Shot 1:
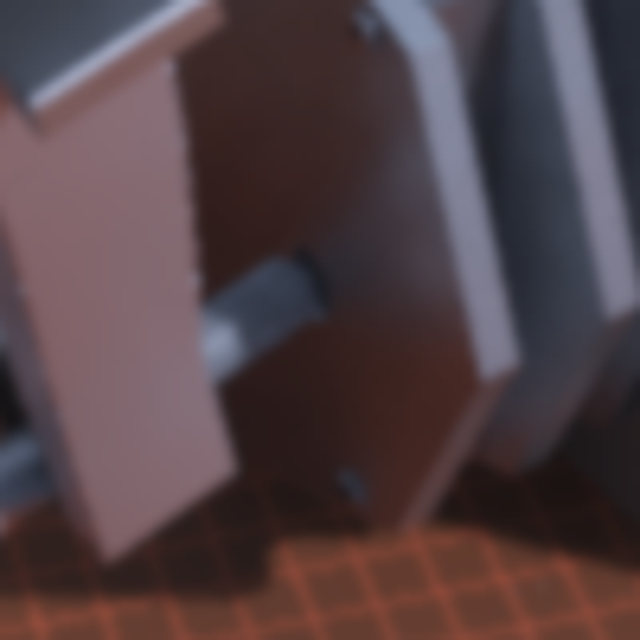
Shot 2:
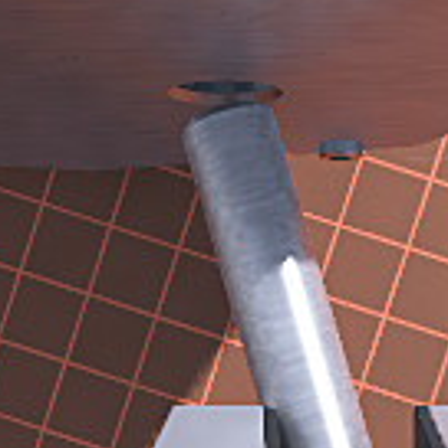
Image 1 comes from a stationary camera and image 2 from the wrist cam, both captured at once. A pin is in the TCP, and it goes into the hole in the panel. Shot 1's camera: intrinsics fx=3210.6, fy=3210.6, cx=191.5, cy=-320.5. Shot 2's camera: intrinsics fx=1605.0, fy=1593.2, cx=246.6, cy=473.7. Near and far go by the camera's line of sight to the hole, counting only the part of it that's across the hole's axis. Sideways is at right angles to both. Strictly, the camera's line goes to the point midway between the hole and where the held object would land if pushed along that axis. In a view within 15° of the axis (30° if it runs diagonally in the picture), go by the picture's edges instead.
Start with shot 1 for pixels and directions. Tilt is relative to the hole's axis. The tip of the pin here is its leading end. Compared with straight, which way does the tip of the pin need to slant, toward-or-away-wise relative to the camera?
Toward the camera
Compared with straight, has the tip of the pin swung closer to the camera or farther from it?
farther
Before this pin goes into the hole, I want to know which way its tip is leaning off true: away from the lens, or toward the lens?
Away from the lens
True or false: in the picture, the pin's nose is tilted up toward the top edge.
True
